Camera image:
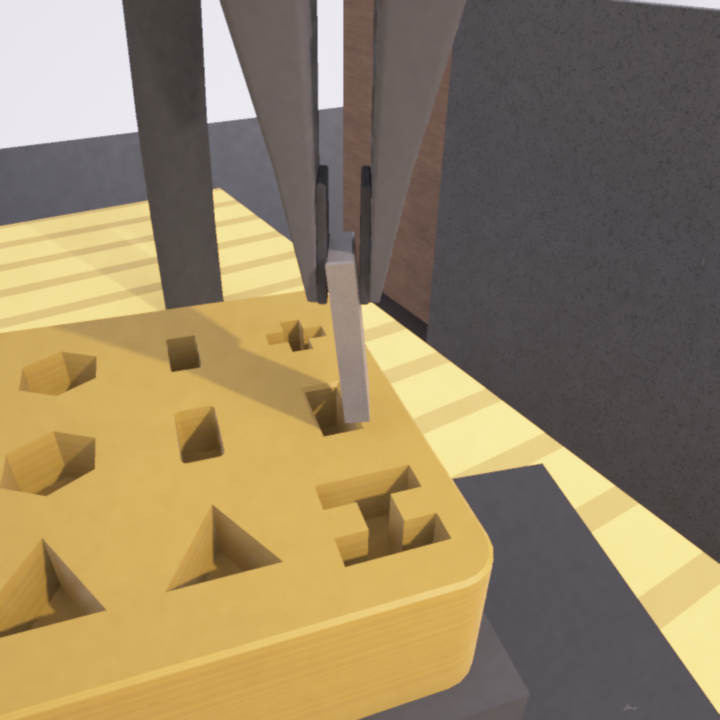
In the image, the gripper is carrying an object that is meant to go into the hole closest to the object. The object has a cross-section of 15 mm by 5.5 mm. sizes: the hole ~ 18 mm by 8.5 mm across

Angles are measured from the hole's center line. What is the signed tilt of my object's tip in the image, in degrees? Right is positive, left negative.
6°
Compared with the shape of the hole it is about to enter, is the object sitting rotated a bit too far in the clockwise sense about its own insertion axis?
Yes
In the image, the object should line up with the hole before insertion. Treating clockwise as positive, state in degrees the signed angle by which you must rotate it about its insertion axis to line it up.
-19°
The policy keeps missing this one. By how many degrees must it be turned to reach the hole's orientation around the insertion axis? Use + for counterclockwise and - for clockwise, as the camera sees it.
19°
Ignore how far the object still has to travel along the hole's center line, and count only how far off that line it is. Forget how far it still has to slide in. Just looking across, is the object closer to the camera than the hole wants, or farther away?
closer
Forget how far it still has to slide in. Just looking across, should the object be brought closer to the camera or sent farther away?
farther away
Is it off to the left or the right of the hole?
right
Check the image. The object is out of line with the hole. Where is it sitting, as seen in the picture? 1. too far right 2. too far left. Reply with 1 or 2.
1
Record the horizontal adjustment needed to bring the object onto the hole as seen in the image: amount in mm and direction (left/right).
7 mm left
